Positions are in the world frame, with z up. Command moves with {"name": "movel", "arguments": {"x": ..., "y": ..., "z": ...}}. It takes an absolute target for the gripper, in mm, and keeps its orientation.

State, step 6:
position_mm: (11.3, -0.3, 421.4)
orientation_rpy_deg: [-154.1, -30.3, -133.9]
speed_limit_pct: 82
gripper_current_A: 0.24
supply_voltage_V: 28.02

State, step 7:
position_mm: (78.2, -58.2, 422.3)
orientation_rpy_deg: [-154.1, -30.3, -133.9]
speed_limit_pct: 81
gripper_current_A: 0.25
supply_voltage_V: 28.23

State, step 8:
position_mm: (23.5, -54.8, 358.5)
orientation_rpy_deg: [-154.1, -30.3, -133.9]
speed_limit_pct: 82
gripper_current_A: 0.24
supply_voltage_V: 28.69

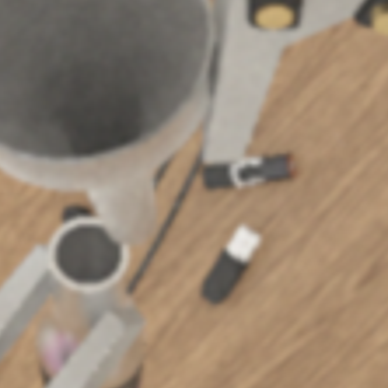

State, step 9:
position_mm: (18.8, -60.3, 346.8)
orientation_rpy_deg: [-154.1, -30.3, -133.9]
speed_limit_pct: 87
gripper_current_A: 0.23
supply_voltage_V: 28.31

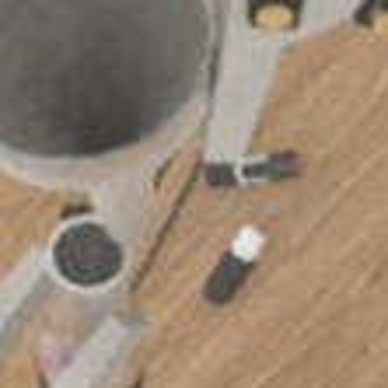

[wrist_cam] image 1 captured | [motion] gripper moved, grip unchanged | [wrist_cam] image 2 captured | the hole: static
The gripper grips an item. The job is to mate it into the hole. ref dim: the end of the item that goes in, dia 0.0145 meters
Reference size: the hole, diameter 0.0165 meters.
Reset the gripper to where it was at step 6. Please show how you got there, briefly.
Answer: Now at (18.8, -60.3, 346.8)
Move by (-7.5, 60.0, 74.6)
x: 18.8 - 7.5 = 11.3
y: -60.3 + 60.0 = -0.3
z: 346.8 + 74.6 = 421.4
Final answer: {"name": "movel", "arguments": {"x": 11.3, "y": -0.3, "z": 421.4}}
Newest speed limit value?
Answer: 87%
